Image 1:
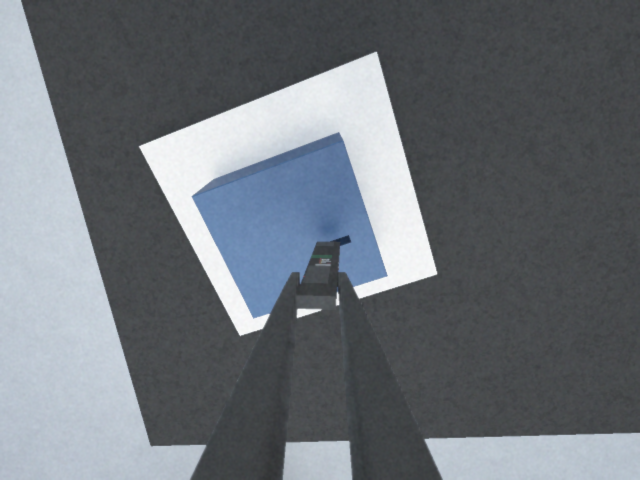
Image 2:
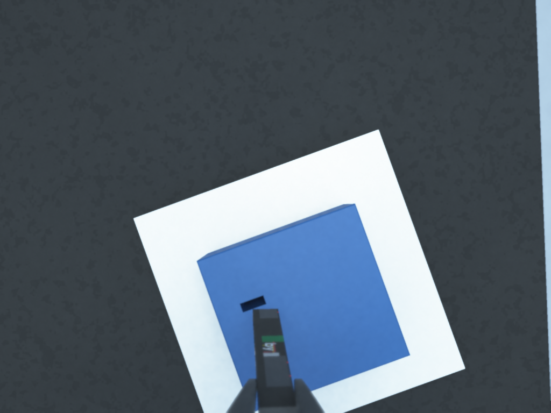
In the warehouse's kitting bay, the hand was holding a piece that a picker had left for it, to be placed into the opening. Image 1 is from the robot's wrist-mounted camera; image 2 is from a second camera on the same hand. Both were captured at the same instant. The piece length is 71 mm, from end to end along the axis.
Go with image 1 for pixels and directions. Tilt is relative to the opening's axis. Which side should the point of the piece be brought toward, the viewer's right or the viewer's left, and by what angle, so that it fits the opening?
The viewer's left, 3°
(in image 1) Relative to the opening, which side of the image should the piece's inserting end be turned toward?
Left
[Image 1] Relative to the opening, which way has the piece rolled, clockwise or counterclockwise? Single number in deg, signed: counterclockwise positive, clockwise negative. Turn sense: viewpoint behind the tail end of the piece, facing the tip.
-20
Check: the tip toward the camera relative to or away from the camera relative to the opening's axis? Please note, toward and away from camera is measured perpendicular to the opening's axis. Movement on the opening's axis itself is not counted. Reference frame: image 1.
Toward
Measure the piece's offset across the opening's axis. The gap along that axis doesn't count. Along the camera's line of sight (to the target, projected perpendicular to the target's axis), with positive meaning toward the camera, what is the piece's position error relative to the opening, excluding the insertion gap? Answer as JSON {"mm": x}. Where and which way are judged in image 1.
{"mm": 3}
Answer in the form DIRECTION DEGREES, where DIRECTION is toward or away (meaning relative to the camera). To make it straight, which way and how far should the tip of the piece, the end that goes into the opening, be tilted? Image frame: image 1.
toward 11
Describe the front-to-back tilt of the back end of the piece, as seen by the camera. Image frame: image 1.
Leaning toward the camera
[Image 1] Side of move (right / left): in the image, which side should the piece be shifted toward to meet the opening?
Right
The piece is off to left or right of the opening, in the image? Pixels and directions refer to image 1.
Left
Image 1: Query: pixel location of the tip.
x=328, y=245
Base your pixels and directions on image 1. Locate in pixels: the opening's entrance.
x=339, y=242
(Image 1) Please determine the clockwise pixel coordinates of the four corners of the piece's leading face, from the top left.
x=316, y=241, x=340, y=241, x=340, y=250, x=316, y=249
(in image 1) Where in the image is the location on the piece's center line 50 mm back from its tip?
x=321, y=278
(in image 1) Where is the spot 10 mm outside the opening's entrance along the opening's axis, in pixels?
x=340, y=250
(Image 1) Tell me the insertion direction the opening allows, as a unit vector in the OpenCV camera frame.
[0.00, -0.37, 0.93]
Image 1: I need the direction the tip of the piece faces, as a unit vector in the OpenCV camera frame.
[0.07, -0.20, 0.98]
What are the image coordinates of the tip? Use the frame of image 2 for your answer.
x=265, y=313
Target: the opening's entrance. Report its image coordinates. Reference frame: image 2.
x=253, y=303
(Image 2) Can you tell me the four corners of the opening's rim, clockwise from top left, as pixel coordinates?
x=239, y=303, x=263, y=295, x=266, y=304, x=242, y=312
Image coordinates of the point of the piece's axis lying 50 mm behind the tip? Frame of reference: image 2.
x=273, y=374
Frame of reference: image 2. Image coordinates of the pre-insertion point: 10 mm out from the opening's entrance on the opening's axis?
x=252, y=308
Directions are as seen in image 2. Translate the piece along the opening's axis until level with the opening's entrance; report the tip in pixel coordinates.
x=265, y=308
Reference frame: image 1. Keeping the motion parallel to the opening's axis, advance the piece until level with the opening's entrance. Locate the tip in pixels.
x=328, y=238
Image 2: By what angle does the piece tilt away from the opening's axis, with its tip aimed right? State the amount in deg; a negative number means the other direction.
-4
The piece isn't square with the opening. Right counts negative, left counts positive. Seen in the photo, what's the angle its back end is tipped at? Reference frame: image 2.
-4°
